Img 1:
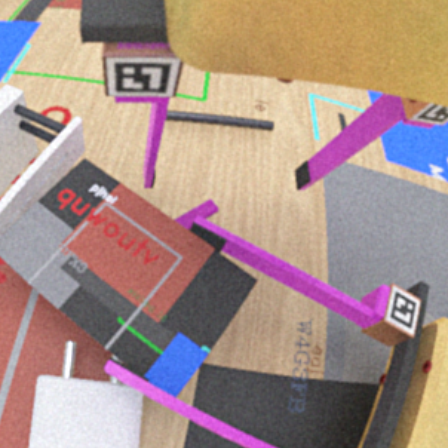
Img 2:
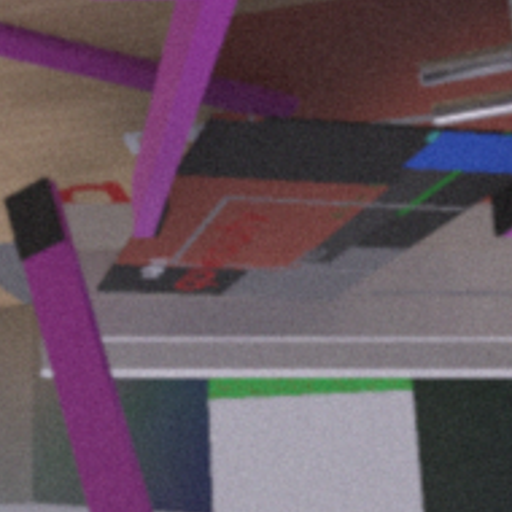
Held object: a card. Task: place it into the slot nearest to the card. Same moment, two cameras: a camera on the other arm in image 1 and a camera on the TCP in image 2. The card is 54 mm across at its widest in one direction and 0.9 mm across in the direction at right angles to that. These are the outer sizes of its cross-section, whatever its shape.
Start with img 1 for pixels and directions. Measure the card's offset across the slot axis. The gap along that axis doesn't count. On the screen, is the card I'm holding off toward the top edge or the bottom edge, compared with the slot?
top

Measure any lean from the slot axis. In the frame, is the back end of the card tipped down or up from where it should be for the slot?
down

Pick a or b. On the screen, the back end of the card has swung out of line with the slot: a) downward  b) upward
a

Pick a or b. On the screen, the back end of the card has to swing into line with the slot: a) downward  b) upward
b
